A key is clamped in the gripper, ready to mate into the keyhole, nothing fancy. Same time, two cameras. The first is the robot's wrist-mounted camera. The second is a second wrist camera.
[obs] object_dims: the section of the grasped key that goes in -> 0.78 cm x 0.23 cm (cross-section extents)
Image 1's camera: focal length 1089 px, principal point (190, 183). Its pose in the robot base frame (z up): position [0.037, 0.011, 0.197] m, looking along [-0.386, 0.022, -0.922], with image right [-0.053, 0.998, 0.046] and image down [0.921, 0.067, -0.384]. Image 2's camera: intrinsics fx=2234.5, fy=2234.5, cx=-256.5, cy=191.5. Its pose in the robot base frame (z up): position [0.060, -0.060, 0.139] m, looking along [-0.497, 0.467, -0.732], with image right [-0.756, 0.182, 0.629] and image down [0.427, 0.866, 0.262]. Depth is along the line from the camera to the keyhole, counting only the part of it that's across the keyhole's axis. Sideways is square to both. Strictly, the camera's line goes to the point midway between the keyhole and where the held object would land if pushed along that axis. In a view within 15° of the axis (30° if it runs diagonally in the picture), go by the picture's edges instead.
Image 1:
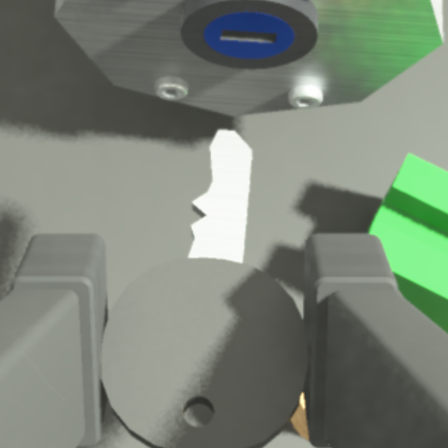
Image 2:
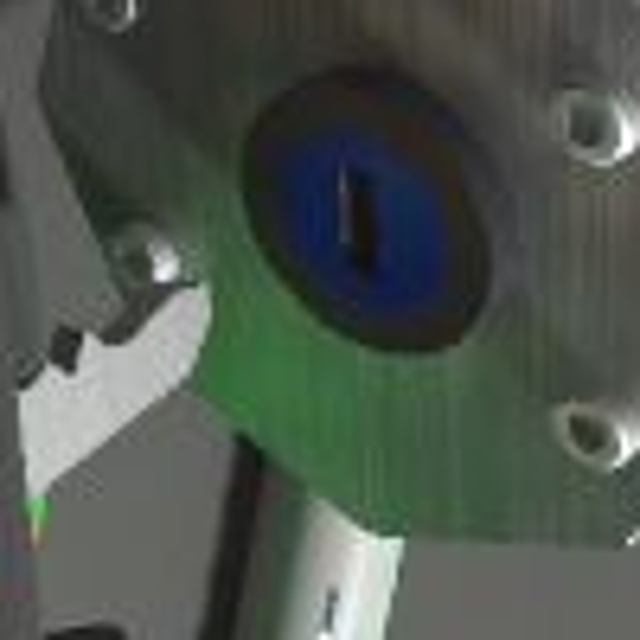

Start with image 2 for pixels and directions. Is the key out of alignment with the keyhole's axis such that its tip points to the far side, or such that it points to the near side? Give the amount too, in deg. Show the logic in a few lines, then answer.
Tip at (194, 296)
10 mm back along its center line: (101, 366)
If it were straight, that would be at (90, 368)
The difference has a component of 10.0 px to the near side
At about 9.19 px/mm, that's 10.0 / 9.19 = 1.1 mm
Its back end leans asin(1.1 / 10) = 6° that way, so its tip points to the far side
Answer: 6° to the far side

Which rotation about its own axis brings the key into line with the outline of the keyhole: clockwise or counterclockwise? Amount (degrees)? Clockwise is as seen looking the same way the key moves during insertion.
4° clockwise

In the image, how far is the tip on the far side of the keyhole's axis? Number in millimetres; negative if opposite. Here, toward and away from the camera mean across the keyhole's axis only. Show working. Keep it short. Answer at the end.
Image 2: tip at (194, 296), keyhole at (359, 222)
Image 1: tip at (226, 134), keyhole at (248, 36)
Let g be the gap along the axis, d the offset away from image 2's camera, and s the offset downward in image 2
s ≈ -2.2 mm
In image 2 it looks 11.2 mm out along the axis: 0.74 g + 0.67 d + 0.01 s = 11.2
In image 1 it looks -2.8 mm across the axis (right is positive): 0.62 d + 0.78 s = -2.8
Solving: g = 16.7 mm, d = -1.7 mm
Answer: -1.7
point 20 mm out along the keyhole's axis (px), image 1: (244, 155)
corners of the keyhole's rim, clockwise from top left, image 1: (222, 29), (277, 33), (275, 42), (220, 39)
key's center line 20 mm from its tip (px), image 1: (214, 257)
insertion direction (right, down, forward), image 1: [0.05, -0.92, 0.39]
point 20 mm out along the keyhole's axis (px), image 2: (168, 356)
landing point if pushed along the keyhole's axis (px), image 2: (354, 187)
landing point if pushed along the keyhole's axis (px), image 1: (230, 35)

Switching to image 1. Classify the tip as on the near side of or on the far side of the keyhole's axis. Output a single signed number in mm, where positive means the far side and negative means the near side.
0.1
